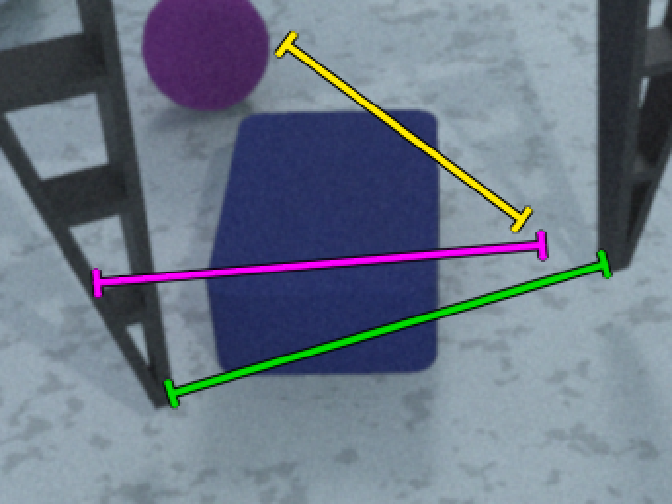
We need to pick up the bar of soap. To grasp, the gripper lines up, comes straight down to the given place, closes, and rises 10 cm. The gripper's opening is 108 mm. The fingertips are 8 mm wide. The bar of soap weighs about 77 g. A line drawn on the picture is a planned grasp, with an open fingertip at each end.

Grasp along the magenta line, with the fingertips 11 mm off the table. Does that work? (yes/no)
yes
